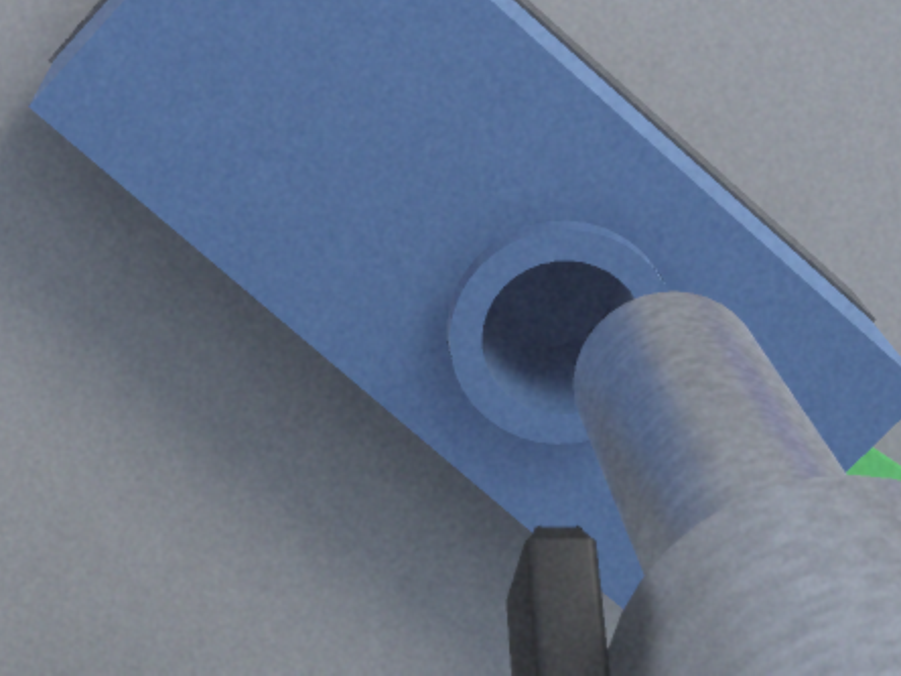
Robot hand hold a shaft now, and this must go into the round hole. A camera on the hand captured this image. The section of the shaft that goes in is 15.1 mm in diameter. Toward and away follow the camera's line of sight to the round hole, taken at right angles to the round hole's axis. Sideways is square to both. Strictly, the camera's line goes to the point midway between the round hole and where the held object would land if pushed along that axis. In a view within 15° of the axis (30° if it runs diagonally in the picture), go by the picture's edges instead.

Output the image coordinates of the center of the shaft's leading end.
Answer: (668, 380)

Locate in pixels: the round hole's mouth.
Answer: (563, 338)

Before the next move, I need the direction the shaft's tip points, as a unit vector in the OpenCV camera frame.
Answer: [-0.03, -0.20, 0.98]

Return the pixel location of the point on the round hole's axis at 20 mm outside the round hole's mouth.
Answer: (597, 430)

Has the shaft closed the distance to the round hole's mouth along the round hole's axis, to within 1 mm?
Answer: No

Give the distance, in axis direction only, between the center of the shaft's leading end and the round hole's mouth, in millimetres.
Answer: 34.0

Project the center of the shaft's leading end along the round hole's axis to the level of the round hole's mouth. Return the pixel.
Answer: (595, 231)

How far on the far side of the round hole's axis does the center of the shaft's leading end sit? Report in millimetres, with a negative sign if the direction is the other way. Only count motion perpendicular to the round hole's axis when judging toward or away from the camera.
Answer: -9.1

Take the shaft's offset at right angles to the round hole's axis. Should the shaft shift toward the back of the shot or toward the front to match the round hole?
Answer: Toward the back

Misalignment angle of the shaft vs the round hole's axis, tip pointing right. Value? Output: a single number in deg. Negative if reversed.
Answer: -1

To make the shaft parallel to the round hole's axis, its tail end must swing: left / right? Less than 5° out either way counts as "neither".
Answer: neither

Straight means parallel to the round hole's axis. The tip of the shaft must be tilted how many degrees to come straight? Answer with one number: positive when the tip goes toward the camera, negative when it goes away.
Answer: -2°

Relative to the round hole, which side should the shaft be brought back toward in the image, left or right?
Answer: Left

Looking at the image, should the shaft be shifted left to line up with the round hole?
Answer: Yes
